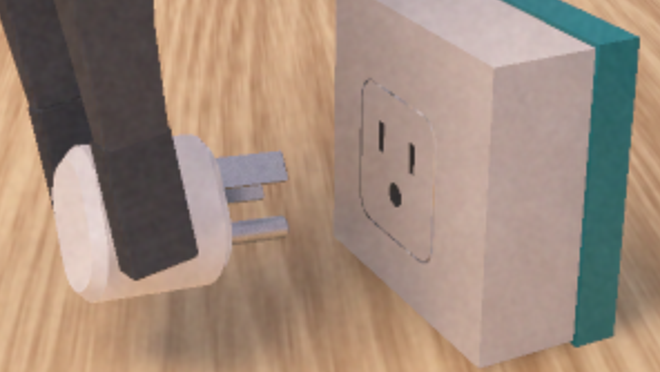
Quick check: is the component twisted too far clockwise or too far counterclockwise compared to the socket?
counterclockwise
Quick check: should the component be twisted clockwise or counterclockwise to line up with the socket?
clockwise
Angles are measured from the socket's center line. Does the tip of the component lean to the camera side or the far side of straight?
It leans to the far side, by 3.5°.
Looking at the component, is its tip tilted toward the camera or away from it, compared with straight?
away
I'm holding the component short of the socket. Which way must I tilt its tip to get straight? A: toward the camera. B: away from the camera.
A
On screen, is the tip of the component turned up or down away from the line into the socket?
down
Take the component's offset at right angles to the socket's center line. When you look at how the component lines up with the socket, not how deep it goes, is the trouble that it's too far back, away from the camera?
Yes
